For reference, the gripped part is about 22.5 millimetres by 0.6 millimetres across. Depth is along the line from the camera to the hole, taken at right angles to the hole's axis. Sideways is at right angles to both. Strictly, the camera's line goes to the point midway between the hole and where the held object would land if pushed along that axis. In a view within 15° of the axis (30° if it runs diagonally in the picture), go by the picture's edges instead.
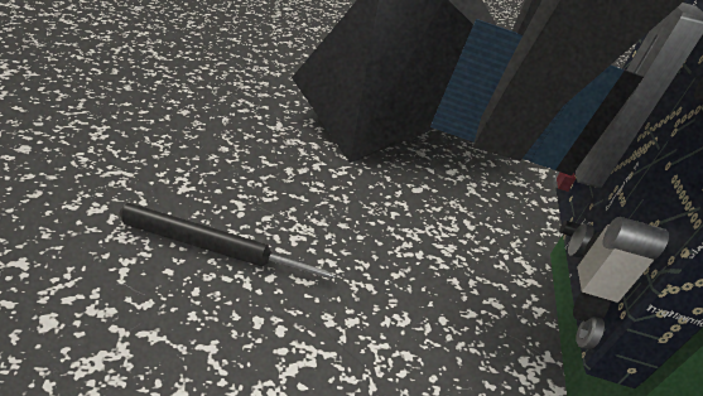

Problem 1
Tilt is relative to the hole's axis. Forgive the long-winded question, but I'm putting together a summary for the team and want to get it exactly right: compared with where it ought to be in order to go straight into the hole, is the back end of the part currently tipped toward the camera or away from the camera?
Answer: Toward
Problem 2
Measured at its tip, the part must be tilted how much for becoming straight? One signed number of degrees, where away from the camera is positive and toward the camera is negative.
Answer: -2°
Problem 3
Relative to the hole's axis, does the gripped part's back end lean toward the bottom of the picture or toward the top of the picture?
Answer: Up
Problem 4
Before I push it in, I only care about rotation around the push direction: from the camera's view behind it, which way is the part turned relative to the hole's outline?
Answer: Clockwise
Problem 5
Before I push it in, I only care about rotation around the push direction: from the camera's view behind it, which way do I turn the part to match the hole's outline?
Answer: Counterclockwise
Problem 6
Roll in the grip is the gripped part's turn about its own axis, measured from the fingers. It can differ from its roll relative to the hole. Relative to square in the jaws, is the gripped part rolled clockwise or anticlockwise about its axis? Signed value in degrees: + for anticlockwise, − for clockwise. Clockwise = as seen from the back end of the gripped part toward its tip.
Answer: 24
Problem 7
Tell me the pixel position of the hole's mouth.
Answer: (619, 98)
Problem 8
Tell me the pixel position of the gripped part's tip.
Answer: (604, 130)
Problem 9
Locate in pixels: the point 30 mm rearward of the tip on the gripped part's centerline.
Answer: (470, 83)
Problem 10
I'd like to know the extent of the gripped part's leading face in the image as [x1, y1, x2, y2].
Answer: [572, 77, 642, 174]
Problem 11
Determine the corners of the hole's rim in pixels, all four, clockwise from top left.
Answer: (656, 35), (657, 37), (588, 152), (587, 149)
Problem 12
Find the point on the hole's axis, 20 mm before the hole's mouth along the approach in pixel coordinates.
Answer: (526, 74)
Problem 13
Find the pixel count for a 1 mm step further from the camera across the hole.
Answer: 1.6
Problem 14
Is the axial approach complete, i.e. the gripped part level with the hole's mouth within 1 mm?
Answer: Yes
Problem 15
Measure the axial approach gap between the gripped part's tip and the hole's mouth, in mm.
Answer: 0.9 mm
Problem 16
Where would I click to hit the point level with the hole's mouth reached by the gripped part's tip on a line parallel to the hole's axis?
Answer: (608, 131)
